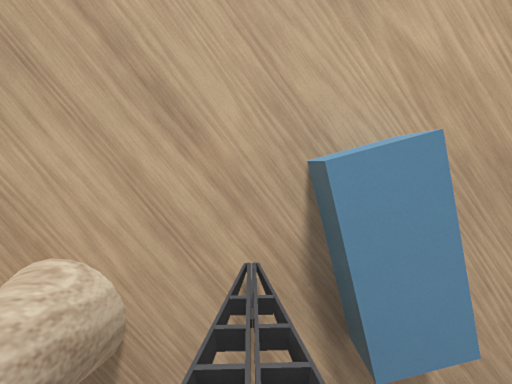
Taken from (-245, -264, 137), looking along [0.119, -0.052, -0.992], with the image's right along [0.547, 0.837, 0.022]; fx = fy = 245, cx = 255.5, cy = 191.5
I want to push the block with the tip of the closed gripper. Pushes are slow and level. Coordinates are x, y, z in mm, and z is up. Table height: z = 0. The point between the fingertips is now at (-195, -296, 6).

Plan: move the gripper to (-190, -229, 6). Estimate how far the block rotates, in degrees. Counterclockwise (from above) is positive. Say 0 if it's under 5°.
-18

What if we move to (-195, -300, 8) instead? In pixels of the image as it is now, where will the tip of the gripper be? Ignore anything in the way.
(245, 272)
